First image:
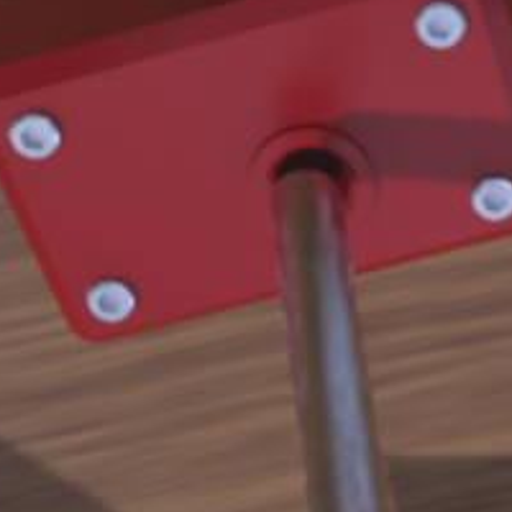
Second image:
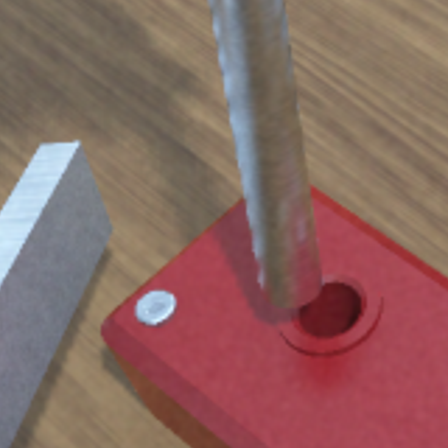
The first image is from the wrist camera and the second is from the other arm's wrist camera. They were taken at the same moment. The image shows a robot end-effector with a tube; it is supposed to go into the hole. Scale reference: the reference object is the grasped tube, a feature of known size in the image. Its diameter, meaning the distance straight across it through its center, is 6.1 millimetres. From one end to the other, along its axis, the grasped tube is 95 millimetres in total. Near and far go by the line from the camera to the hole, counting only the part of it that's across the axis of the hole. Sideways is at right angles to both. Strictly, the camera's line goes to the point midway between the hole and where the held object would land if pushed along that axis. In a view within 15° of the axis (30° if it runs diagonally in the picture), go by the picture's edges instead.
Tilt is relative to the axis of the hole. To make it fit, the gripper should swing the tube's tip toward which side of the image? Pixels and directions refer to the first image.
Right
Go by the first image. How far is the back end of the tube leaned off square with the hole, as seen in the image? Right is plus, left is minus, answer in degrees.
6°
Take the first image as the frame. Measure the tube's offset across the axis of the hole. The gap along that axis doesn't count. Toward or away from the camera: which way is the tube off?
Toward the camera
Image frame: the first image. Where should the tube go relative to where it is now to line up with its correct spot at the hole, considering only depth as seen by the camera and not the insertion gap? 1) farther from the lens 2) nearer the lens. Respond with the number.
1
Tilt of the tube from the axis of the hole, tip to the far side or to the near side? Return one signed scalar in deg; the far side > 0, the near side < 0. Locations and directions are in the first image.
-9
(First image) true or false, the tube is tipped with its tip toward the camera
true
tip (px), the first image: (305, 199)
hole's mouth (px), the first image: (312, 186)
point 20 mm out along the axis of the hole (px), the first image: (309, 307)
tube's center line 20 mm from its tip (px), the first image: (328, 360)
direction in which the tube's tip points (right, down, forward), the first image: [-0.17, -0.78, 0.60]
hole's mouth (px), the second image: (328, 306)
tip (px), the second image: (292, 285)
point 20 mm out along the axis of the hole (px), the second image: (286, 195)
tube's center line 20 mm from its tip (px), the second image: (268, 136)
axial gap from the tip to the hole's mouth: 7.2 mm
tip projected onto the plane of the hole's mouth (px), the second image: (307, 322)
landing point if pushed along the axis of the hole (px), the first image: (306, 158)
